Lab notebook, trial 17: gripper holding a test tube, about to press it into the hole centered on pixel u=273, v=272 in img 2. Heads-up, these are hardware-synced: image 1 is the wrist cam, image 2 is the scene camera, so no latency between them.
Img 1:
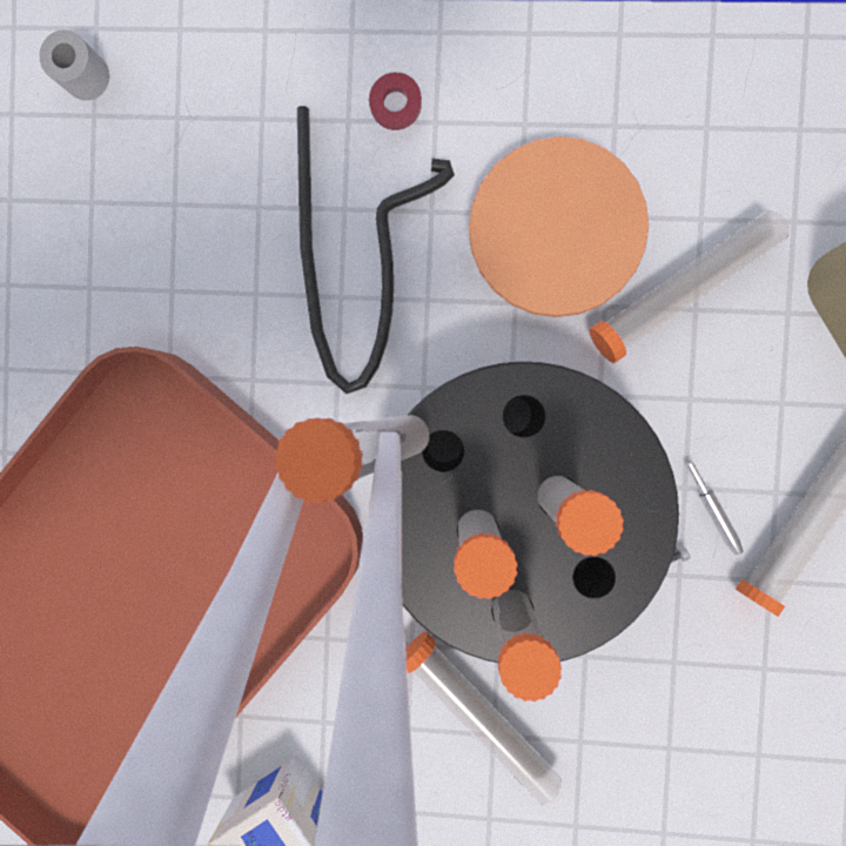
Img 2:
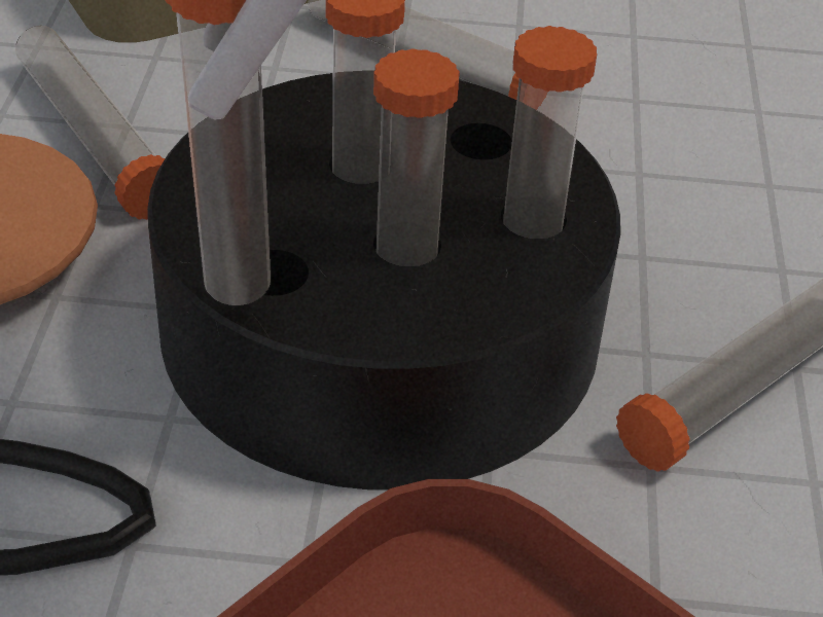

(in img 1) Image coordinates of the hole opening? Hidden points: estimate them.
[443, 451]
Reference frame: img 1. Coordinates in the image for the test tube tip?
[409, 435]
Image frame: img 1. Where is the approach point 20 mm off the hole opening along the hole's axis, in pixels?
[442, 455]
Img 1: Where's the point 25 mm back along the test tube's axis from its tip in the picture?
[394, 439]
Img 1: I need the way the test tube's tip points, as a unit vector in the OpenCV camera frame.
[0.21, -0.04, 0.98]
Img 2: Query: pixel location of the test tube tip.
[237, 281]
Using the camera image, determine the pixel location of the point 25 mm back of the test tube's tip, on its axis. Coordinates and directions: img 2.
[232, 216]
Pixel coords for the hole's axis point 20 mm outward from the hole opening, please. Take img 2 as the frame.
[271, 214]
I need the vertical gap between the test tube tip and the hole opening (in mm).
8.4
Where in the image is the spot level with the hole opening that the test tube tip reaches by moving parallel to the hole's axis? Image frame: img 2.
[238, 305]
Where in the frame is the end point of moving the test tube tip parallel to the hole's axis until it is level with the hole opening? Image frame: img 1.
[411, 434]
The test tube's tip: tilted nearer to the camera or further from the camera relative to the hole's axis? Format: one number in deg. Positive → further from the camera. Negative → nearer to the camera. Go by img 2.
9
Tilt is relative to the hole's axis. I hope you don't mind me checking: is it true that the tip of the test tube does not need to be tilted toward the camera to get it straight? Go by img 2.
No
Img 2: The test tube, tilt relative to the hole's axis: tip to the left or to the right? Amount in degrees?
1 deg right
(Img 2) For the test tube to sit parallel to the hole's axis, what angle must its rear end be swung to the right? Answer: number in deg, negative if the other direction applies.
1
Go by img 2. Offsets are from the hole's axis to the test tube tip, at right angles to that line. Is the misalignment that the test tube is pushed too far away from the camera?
No
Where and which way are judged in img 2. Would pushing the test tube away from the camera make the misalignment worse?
No
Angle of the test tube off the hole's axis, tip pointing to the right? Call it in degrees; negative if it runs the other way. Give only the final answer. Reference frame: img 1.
9
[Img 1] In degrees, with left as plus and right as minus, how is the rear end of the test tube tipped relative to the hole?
+9°
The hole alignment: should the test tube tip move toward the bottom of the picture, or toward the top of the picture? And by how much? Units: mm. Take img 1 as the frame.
7.4 mm down
